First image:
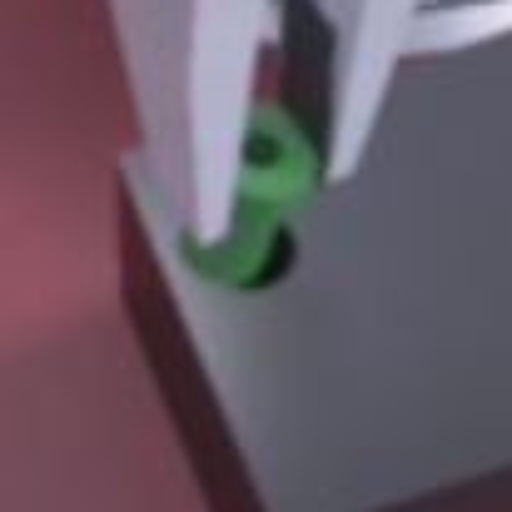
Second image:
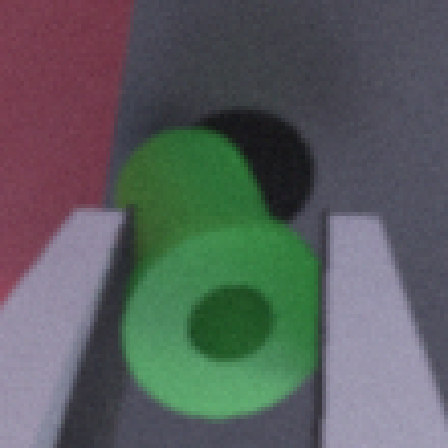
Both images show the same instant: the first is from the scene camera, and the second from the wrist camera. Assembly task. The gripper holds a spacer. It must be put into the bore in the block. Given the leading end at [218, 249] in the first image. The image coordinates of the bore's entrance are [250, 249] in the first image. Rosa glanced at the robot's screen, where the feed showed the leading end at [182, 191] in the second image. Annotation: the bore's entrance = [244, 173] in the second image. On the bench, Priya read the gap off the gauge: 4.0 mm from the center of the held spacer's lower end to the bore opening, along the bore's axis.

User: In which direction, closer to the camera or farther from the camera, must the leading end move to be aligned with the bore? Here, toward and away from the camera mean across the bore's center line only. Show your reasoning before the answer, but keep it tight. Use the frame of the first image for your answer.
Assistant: The first image: leading end at [218, 249], bore at [250, 249]
The second image: leading end at [182, 191], bore at [244, 173]
Let g be the gap along the axis, d the offset away from the first image's camera, and s the offset to the right in the first image
s ≈ -4.1 mm
In the first image it looks -0.2 mm out along the axis: 0.5 g + 0.87 d + 0.01 s = -0.2
In the second image it looks 2.2 mm out along the axis: 0.43 g - 0.82 d + 0.37 s = 2.2
Solving: g = 4.0 mm, d = -2.5 mm
Final answer: farther
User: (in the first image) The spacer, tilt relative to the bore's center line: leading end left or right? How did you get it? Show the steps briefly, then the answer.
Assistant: Leading end at [218, 249]
20 mm back along its center line: [256, 156]
If it were straight, that would be at [221, 170]
The difference has a component of 35.0 px right
At about 7.94 px/mm, that's 35.0 / 7.94 = 4.4 mm
Its rear end leans asin(4.4 / 20) = 13° that way, so its leading end points left
Final answer: left
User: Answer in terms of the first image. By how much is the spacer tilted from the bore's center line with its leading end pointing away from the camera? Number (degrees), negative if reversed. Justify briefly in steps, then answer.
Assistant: Leading end at [218, 249]
20 mm back along its center line: [256, 156]
If it were straight, that would be at [221, 170]
The difference has a component of 18.0 px farther from the camera
At about 6.8 px/mm, that's 18.0 / 6.8 = 2.6 mm
Its rear end leans asin(2.6 / 20) = 7° that way, so its leading end points closer to the camera
Final answer: -7
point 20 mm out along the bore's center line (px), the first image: [254, 171]
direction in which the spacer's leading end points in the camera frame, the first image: [-0.23, 0.61, 0.75]
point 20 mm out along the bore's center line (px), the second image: [226, 290]
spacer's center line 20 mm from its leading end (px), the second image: [227, 313]
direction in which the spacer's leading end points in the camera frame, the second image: [-0.24, -0.30, 0.92]
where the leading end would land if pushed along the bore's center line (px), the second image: [187, 170]
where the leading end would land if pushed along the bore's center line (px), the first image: [218, 265]
